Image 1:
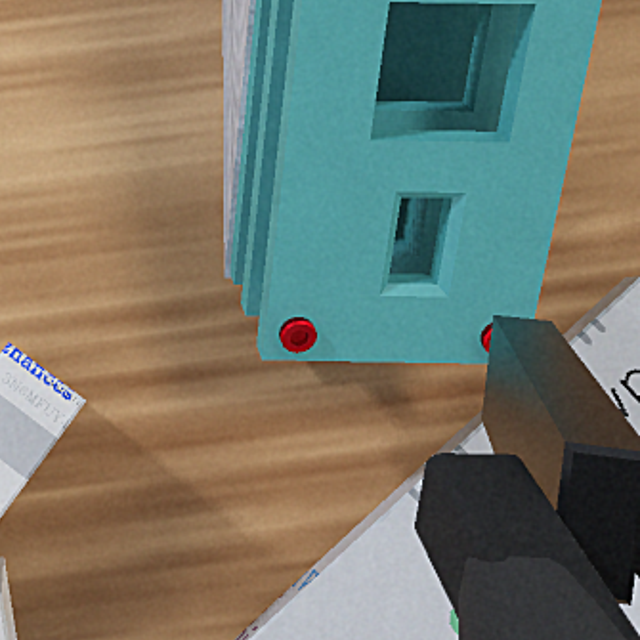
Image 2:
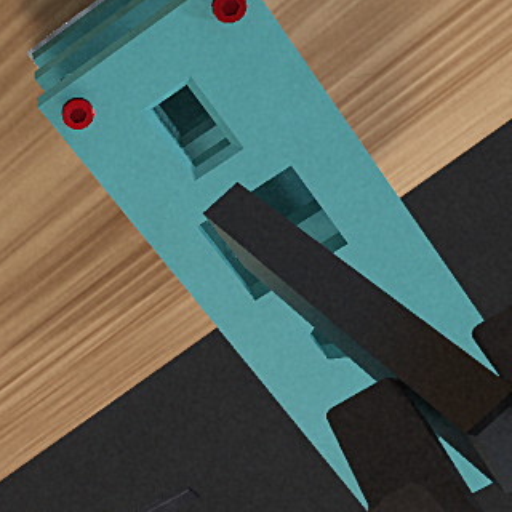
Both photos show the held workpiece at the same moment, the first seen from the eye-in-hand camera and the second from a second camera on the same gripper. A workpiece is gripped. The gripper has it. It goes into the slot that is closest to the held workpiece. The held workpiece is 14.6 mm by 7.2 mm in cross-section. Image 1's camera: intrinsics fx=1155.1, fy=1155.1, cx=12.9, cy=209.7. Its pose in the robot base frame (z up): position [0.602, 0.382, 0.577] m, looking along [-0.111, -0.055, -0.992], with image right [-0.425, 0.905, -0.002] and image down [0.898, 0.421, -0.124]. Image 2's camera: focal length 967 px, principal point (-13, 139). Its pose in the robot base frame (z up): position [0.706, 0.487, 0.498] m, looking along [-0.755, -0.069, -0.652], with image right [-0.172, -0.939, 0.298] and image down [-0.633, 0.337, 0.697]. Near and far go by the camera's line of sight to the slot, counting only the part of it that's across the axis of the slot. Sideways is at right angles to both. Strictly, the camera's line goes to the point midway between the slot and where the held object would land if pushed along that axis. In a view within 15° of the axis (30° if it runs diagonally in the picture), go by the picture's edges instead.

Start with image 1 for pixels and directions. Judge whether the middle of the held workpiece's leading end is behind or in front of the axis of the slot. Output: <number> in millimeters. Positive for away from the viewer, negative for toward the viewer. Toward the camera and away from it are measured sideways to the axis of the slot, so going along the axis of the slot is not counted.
0.2

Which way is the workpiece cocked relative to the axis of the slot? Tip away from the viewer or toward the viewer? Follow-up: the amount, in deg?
20.8° away

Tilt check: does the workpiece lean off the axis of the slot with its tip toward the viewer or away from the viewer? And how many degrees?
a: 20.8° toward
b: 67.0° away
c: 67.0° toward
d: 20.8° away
d

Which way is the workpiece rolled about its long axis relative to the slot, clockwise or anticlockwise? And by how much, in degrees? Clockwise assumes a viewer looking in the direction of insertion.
0.0°

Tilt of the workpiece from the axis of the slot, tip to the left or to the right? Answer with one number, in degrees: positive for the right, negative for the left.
2.6
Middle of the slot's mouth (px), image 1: (422, 245)
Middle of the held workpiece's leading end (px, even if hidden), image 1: (515, 369)
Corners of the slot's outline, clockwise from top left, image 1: (404, 201), (455, 201), (440, 288), (390, 287)
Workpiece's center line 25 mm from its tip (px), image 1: (546, 427)
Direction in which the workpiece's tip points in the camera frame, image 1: [0.27, -0.13, 0.95]
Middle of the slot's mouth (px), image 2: (192, 129)
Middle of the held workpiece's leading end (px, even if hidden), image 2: (238, 223)
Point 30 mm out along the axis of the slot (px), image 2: (225, 197)
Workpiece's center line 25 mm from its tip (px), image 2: (342, 307)
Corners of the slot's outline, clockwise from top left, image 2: (151, 112), (188, 87), (232, 147), (197, 170)
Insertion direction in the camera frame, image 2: [0.01, -0.39, 0.92]
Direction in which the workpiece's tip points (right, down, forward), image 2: [-0.35, -0.39, 0.85]
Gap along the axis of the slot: 39.8 mm
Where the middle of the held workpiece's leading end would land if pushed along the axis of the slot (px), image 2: (191, 128)
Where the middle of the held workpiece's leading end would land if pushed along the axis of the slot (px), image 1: (422, 247)
